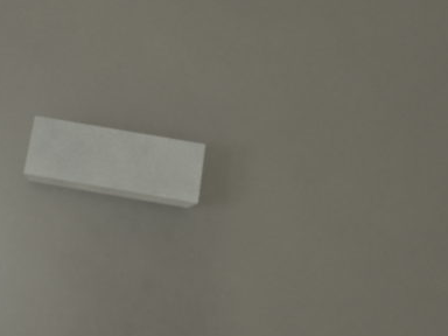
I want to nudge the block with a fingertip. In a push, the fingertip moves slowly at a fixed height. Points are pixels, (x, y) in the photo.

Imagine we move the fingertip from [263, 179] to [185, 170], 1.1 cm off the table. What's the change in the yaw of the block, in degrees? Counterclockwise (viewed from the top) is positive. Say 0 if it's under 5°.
0
